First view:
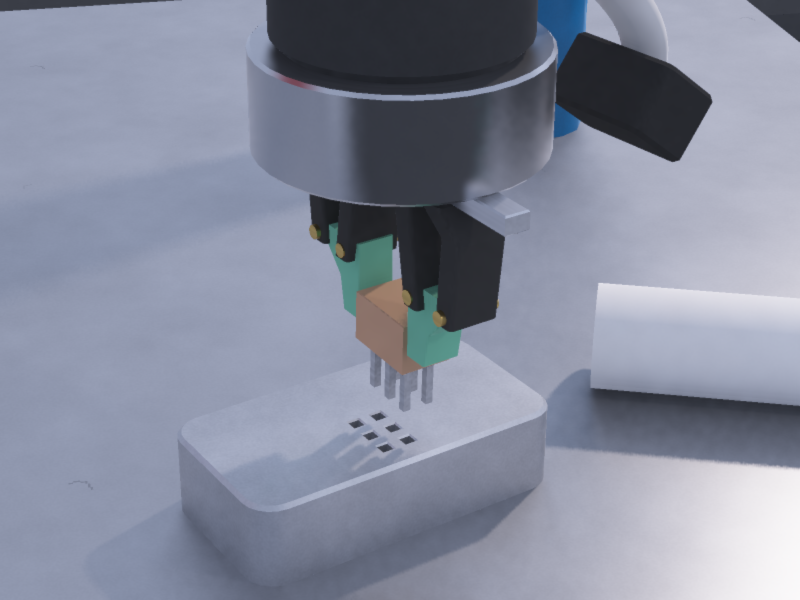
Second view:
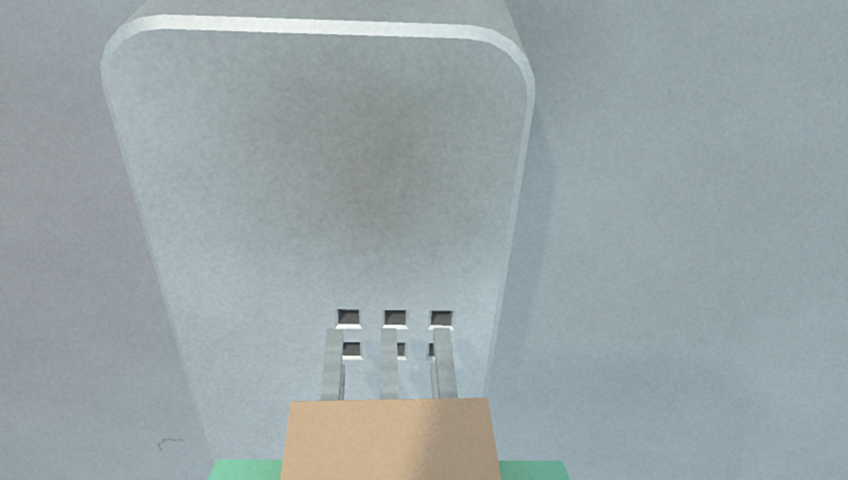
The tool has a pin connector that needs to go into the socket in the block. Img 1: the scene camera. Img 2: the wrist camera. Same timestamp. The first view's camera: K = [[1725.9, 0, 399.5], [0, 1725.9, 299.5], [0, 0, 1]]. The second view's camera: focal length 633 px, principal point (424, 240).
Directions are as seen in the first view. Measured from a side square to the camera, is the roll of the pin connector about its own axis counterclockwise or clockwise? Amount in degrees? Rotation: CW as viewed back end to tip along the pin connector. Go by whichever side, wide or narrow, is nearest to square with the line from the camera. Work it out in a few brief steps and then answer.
Across its tip, its midline runs from (386, 397) to (415, 388)
Square to the camera, that would run from (383, 392) to (417, 393)
So it's rolled about 35° counterclockwise
So: 35° counterclockwise

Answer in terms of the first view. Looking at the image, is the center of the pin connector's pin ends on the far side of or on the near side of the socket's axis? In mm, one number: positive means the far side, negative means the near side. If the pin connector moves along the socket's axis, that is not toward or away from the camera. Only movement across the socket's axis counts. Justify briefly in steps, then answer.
The first view: tip at (400, 392), socket at (381, 430)
The second view: tip at (388, 351), socket at (394, 335)
Let g be the gap along the axis, d the offset away from the first view's camera, and s the offset to the right in the first view
s ≈ 5.7 mm
In the first view it looks 11.5 mm out along the axis: 0.84 g + 0.53 d = 11.5
In the second view it looks 2.4 mm out along the axis: 0.72 g - 0.38 d - 0.57 s = 2.4
Solving: g = 10.5 mm, d = 5.0 mm
So: +5.0

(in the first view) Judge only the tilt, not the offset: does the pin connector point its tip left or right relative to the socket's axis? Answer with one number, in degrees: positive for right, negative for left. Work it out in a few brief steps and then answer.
Tip at (400, 392)
30 mm back along its center line: (403, 307)
If it were straight, that would be at (401, 305)
The difference has a component of 1.9 px right
At about 3.39 px/mm, that's 1.9 / 3.39 = 0.6 mm
Its back end leans asin(0.6 / 30) = 1° that way, so its tip points left
So: -1

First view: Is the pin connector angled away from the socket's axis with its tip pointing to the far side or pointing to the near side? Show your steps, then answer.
If it were straight, the pin connector would be seen about 59° from end-on
It's seen about 57° from end-on
Its back end leans 59 - 57 = 2° to the near side, so its tip points to the far side
So: Far side
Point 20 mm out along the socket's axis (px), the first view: (382, 374)
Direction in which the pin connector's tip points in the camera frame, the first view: [-0.03, 0.87, 0.49]
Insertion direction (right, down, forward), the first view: [-0.01, 0.88, 0.47]
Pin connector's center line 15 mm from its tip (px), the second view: (389, 434)
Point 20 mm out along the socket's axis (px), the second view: (393, 433)
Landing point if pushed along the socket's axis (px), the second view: (389, 304)
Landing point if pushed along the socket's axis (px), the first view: (400, 422)

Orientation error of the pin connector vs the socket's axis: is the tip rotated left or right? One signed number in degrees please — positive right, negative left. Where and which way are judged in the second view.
-2
